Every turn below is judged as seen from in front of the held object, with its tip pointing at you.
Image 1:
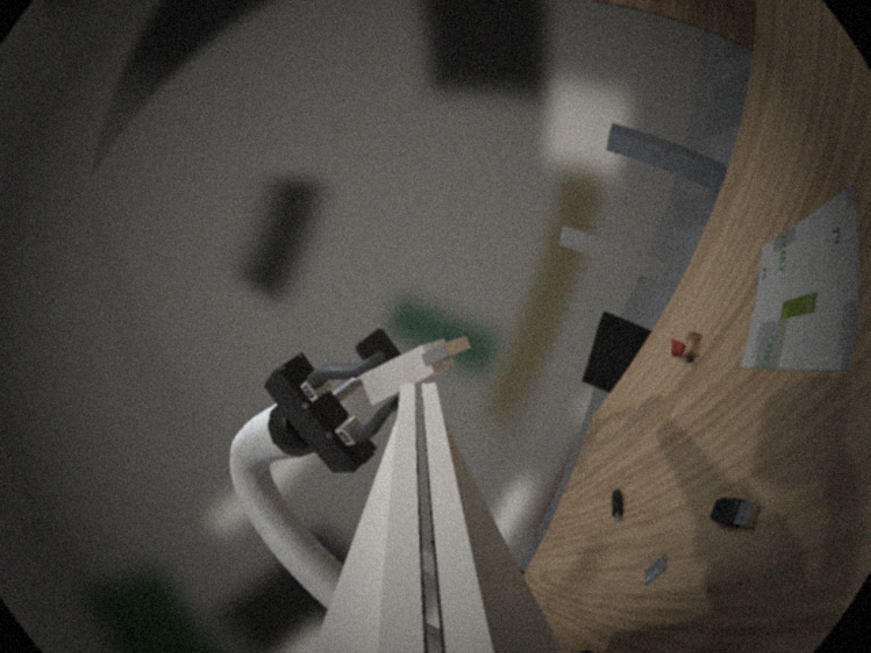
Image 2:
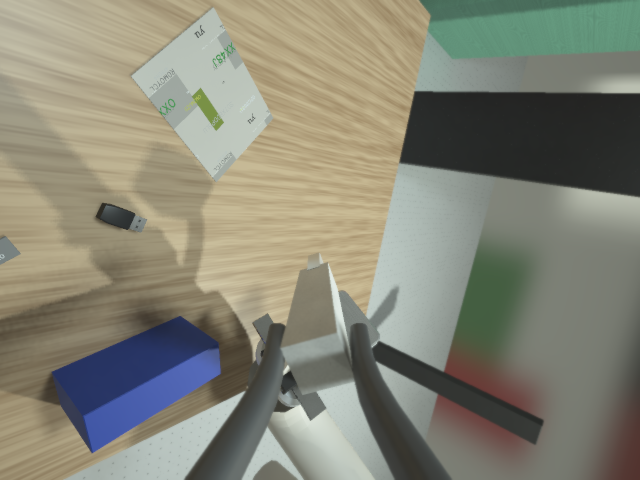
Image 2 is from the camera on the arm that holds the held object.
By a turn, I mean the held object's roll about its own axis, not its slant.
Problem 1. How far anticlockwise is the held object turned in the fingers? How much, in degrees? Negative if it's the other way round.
-19
